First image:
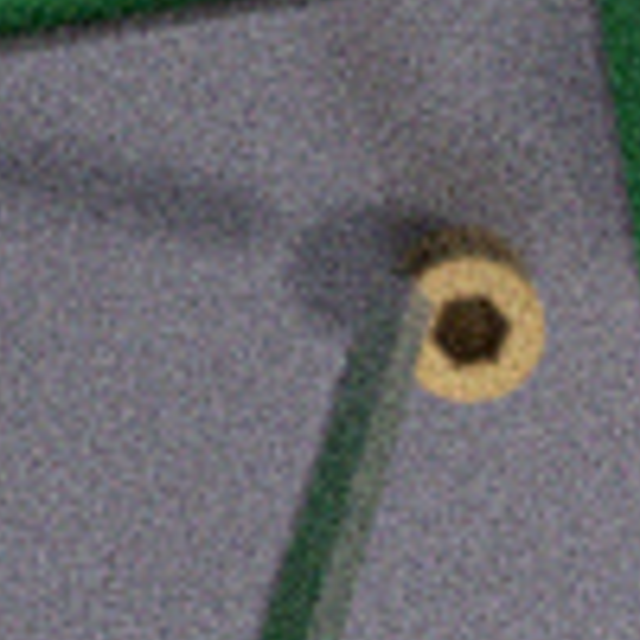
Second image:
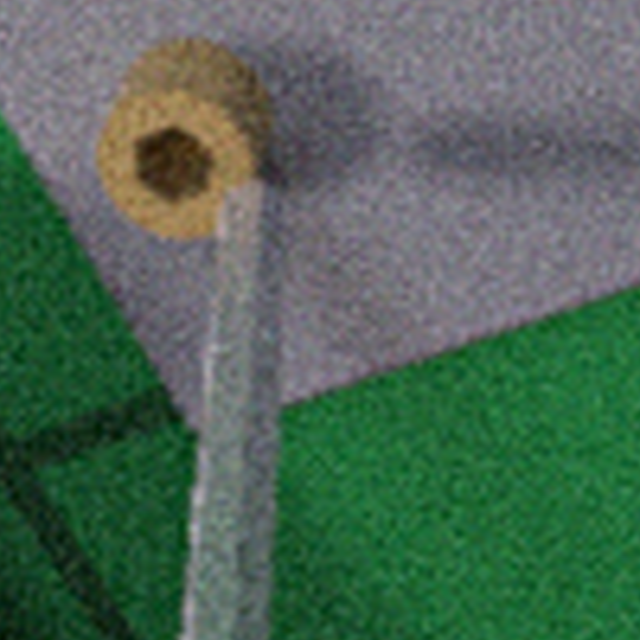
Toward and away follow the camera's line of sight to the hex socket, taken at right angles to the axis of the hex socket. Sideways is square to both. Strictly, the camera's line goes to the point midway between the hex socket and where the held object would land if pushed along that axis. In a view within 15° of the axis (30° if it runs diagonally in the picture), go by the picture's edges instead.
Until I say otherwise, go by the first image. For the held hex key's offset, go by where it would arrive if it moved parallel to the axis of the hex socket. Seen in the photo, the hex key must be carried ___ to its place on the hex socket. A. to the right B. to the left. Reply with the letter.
A
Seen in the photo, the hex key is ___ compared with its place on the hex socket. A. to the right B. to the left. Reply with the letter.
B
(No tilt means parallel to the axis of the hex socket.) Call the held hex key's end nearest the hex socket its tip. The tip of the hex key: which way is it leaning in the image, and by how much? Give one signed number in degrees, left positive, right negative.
-9.6°
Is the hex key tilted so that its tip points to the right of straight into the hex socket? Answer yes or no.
yes
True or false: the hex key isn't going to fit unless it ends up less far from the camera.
False
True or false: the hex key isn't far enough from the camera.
True
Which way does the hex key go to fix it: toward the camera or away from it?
Away from the camera, 2.7 mm.
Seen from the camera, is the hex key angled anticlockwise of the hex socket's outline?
No
